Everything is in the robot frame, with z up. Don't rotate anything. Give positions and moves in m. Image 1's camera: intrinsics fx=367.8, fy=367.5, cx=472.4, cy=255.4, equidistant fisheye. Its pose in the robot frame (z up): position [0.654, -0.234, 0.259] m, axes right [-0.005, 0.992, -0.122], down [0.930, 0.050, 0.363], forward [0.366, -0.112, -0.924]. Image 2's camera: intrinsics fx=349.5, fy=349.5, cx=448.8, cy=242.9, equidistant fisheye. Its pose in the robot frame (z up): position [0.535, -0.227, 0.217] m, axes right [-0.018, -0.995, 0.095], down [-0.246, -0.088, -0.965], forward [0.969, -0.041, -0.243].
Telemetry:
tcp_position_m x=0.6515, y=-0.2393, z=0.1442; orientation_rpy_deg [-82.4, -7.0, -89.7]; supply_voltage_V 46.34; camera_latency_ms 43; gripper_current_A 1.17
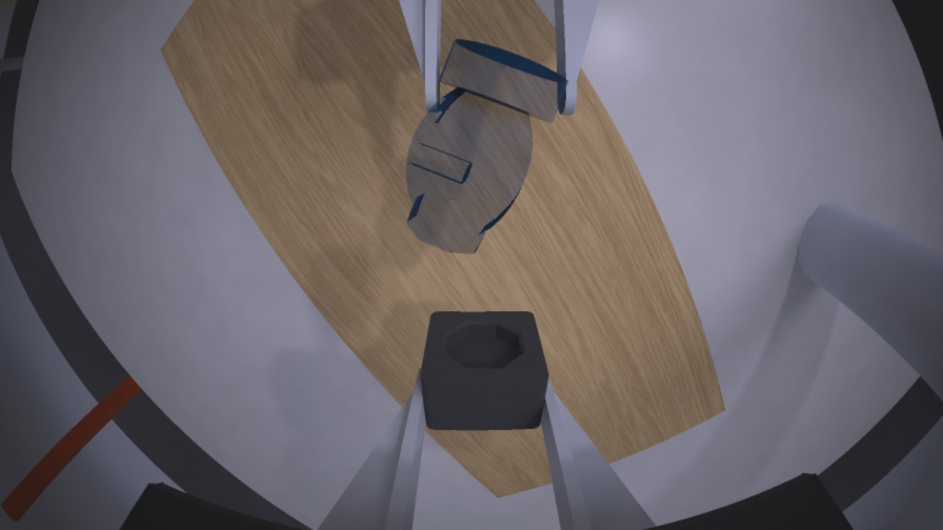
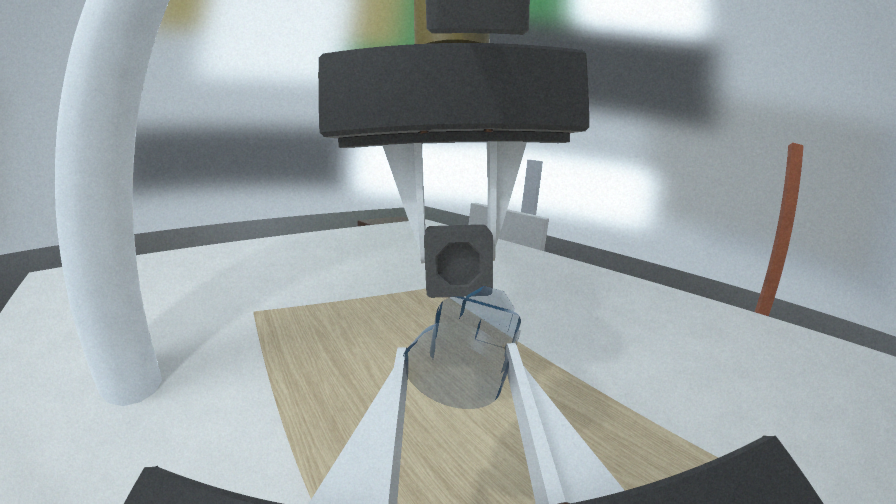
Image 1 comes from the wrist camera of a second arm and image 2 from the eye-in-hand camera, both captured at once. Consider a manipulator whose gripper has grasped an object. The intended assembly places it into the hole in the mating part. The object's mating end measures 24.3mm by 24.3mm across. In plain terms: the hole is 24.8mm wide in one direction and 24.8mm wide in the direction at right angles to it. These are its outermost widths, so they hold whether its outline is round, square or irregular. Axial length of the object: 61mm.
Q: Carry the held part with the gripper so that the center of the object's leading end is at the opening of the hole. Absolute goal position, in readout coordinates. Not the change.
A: x=0.6847, y=-0.2243, z=0.1557

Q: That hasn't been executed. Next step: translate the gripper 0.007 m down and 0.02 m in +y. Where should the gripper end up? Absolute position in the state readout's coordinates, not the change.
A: x=0.6515, y=-0.2193, z=0.1372

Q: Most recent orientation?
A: [-82.4, -7.0, -89.7]
